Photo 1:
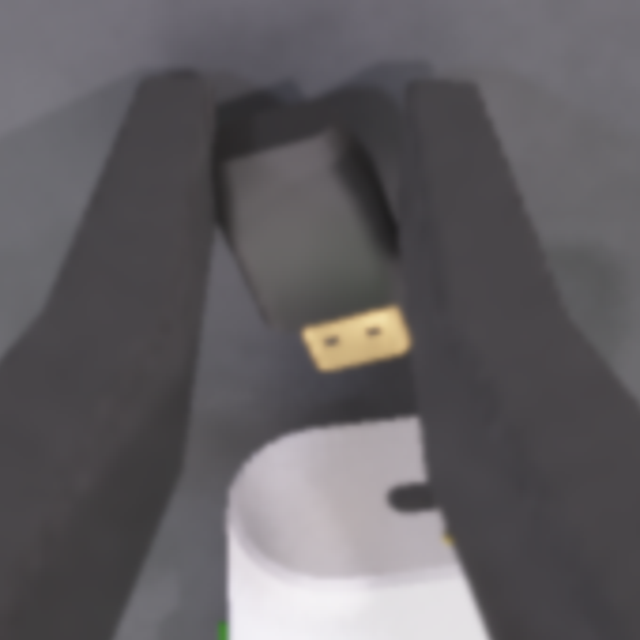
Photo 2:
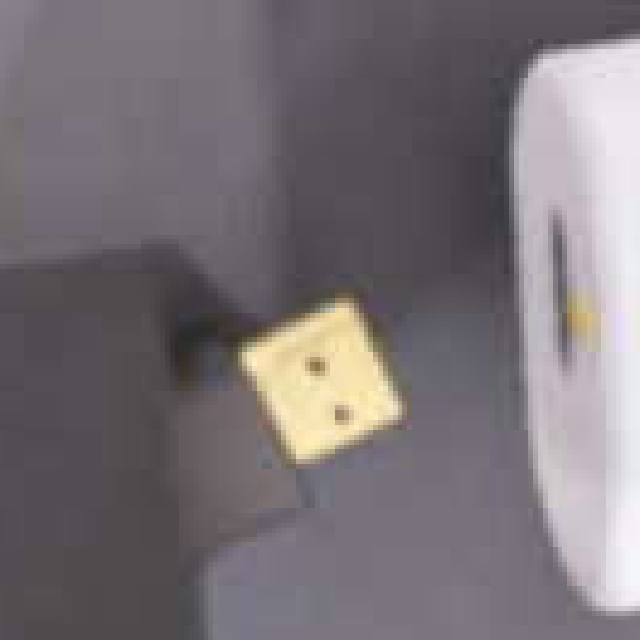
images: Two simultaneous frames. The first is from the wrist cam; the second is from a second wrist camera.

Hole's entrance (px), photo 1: [439, 494]
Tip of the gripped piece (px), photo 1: [363, 352]
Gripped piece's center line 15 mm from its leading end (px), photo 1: [309, 222]
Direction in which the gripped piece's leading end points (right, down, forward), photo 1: [0.31, 0.80, 0.51]
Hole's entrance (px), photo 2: [561, 293]
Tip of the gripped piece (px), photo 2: [376, 355]
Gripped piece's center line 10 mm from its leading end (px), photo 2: [221, 431]
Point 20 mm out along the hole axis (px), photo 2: [174, 345]
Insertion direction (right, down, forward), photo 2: [0.99, -0.13, -0.08]
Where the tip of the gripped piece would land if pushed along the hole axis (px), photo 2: [525, 335]
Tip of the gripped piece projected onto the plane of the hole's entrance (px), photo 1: [360, 427]
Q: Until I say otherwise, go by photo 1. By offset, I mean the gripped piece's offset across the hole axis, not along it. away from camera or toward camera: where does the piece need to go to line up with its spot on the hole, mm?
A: toward camera, 6.8 mm
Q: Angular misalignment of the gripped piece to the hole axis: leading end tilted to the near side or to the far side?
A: Far side
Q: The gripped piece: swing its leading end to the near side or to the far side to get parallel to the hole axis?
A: Near side
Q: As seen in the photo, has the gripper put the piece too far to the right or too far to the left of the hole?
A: It has put it too far to the left.
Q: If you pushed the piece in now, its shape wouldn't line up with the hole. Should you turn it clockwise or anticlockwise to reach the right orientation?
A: Turn it anticlockwise.
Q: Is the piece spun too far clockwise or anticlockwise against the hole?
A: clockwise
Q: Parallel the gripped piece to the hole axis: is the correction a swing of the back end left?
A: No
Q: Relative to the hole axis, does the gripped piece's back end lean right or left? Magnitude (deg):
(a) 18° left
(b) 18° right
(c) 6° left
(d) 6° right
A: a
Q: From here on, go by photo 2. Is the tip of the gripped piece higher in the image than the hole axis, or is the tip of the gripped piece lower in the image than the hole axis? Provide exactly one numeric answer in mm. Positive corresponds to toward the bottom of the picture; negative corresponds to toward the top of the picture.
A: 2.0
